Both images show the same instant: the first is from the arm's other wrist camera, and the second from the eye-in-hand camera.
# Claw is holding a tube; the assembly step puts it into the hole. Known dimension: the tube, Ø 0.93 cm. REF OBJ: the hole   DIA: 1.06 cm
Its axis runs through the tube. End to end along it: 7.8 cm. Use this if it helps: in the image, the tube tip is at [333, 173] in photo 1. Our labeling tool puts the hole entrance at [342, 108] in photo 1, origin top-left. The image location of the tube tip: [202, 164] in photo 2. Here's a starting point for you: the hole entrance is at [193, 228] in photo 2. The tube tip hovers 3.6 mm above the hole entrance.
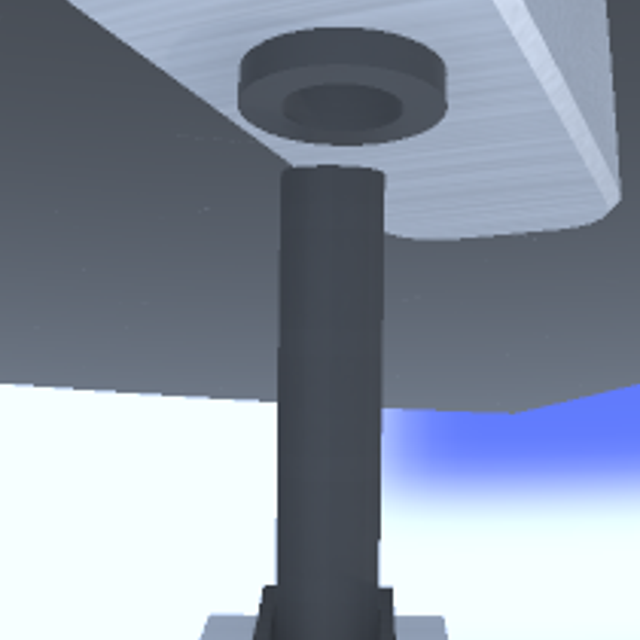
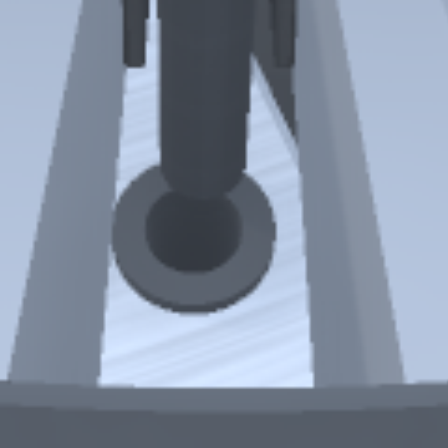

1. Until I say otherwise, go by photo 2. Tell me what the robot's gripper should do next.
Tilt the tube's tail end 11° nearer to the camera, pivoting on its tip. Move the tube 1 mm to the left and 6 mm nearer to the camera. Then slide it straight in.
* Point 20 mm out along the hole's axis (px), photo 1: [338, 340]
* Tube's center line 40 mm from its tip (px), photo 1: [327, 614]
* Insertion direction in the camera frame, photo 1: [0.01, -0.97, 0.24]
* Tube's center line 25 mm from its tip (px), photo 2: [206, 12]
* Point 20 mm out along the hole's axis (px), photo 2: [194, 152]
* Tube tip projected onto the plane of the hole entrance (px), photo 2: [202, 177]
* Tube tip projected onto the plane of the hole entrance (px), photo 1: [333, 135]

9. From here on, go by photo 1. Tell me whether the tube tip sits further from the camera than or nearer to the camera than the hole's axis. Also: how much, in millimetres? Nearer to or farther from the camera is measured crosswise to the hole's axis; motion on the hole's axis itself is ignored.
Further, 6 mm

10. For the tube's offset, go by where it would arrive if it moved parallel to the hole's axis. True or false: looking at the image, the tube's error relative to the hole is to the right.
False

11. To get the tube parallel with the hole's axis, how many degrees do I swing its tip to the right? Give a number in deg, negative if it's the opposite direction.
0
